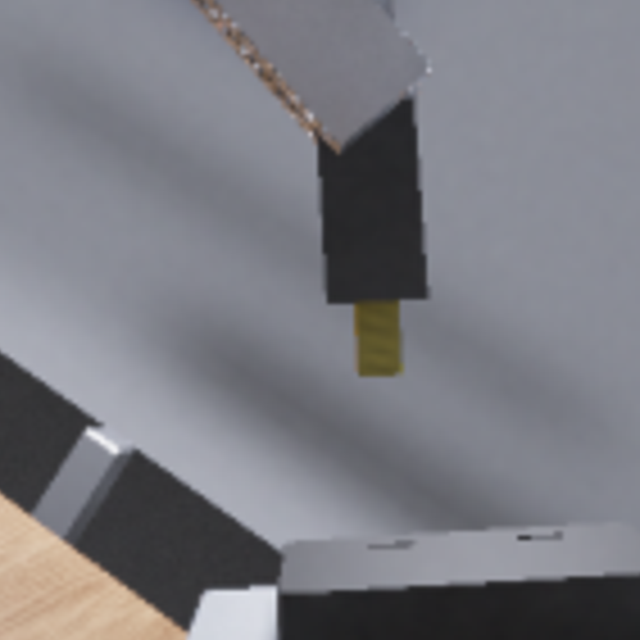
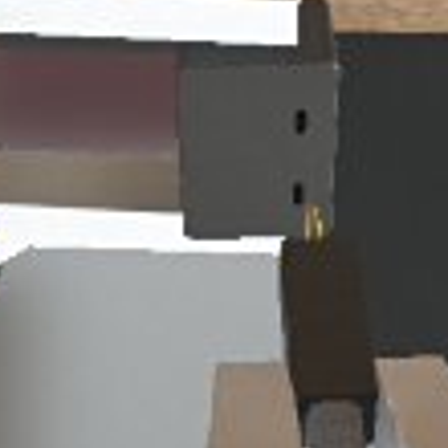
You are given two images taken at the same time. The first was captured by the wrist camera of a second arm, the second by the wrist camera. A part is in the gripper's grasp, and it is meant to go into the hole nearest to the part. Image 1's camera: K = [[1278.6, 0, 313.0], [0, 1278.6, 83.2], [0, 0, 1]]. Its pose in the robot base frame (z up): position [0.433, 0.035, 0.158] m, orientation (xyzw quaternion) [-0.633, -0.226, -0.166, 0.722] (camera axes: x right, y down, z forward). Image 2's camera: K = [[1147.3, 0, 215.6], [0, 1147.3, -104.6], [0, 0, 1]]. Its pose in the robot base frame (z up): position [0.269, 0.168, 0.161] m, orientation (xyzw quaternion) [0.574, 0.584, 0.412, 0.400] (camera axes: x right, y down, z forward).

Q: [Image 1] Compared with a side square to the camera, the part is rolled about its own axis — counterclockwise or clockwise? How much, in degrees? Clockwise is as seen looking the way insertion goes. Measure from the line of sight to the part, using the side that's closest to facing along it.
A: Unclear from this view: somewhere between 12.0 degrees clockwise and 34.0 degrees counterclockwise. I'd look again from closer, or from another side.
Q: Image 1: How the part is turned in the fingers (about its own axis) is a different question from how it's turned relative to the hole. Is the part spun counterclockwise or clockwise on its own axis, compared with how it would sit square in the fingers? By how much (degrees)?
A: Can't tell exactly from this view: somewhere between 7.0 degrees clockwise and 22.0 degrees counterclockwise. A closer look or another angle would help.
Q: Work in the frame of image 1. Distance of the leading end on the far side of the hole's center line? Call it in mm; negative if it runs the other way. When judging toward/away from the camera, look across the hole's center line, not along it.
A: 0.0
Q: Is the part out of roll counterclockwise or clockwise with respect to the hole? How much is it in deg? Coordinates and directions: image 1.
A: Unclear from this view: probably between 19.0 degrees clockwise and 10.0 degrees counterclockwise. A closer look or another angle would help.
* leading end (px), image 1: (380, 375)
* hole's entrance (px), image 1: (391, 545)
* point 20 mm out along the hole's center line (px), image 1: (380, 365)
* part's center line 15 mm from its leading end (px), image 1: (372, 245)
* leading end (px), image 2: (311, 216)
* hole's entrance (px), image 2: (301, 121)
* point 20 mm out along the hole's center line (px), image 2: (312, 223)
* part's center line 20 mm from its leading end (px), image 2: (324, 338)
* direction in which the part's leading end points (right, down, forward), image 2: [-0.02, -0.56, 0.83]
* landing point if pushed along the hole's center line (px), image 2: (301, 121)
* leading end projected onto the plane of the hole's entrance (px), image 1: (391, 545)
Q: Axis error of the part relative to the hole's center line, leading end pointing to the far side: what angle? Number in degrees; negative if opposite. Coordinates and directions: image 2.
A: 0.0
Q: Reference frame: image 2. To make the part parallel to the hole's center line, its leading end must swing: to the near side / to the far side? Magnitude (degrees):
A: 0.0 degrees
